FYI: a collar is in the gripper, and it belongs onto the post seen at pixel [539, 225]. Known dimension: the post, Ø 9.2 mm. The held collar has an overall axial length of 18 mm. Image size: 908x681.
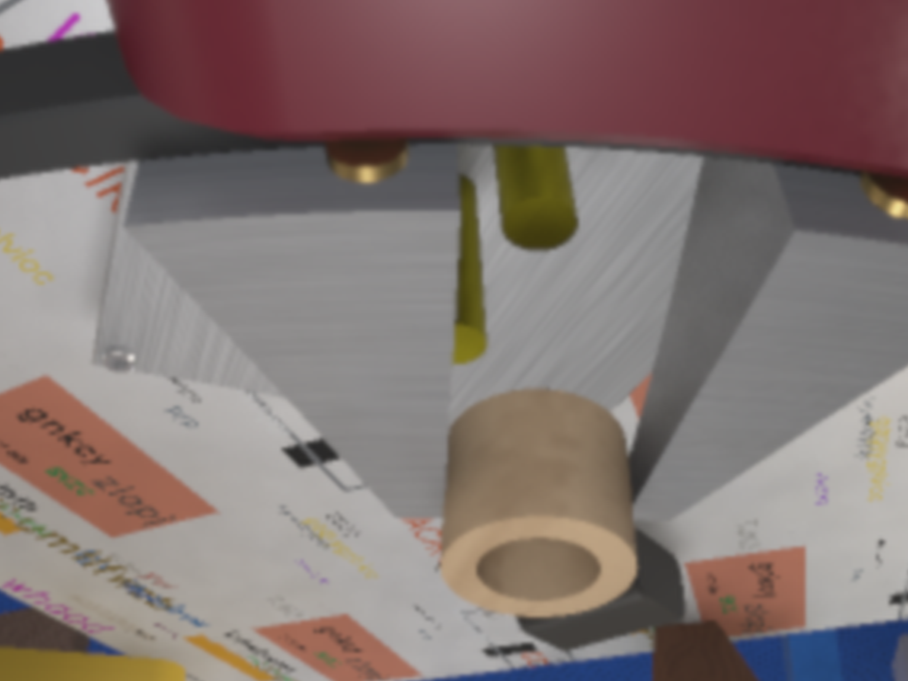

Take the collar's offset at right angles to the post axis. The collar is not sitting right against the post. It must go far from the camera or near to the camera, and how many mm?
Near to the camera, by 19.5 mm.
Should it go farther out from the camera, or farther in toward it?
Farther in toward the camera, 19.5 mm.
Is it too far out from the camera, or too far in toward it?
Too far out from the camera, 19.5 mm.
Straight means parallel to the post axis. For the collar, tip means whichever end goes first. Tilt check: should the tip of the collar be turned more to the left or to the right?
left
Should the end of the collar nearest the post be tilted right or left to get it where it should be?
left
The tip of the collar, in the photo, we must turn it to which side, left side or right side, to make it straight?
left
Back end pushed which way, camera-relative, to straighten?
Away from the camera.
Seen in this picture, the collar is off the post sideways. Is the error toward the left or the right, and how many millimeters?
Toward the left, 3.1 mm
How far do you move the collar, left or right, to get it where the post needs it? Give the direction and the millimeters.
3.1 mm right
